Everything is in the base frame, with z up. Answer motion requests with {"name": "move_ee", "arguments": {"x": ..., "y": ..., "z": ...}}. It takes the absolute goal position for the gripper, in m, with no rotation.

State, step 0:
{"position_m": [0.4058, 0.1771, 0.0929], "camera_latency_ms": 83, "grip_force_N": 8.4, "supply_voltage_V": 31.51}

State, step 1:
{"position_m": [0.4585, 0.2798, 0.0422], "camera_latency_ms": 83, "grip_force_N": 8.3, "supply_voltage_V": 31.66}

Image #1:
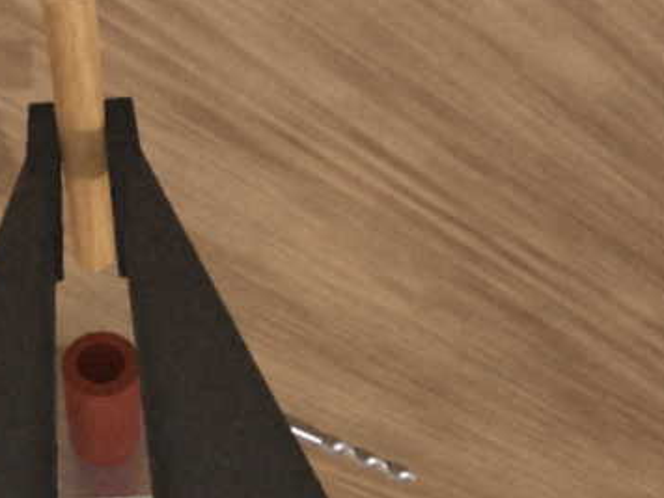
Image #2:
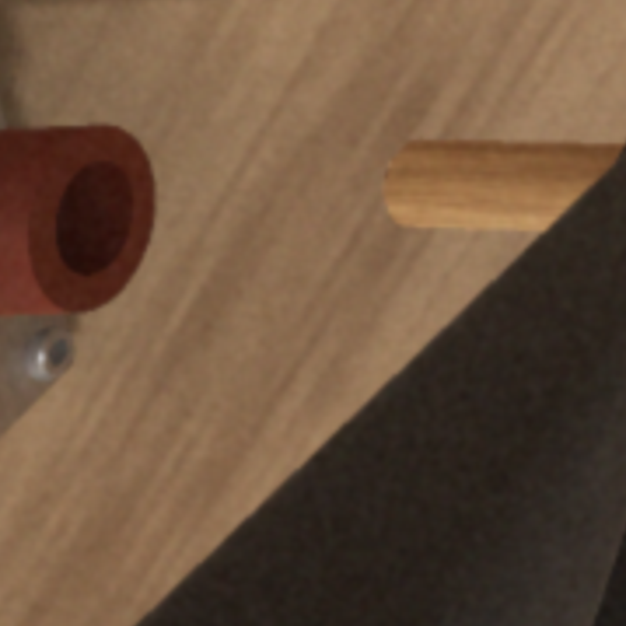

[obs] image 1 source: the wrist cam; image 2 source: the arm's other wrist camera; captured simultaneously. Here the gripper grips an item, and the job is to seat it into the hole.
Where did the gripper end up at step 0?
[0.4058, 0.1771, 0.0929]
